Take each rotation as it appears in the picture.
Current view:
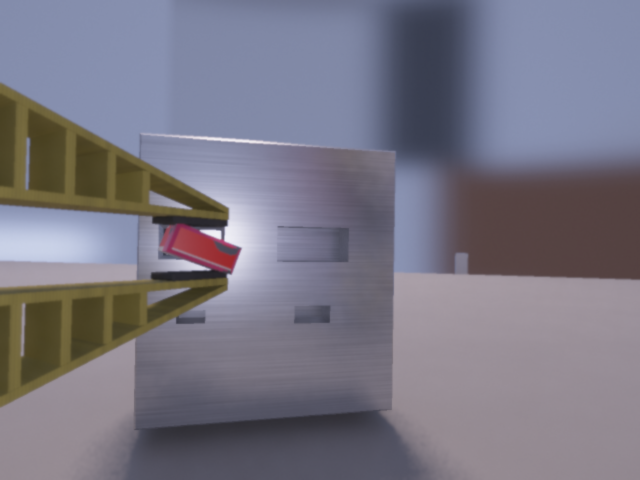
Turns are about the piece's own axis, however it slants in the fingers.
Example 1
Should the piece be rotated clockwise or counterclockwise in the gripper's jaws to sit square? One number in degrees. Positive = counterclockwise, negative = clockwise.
20
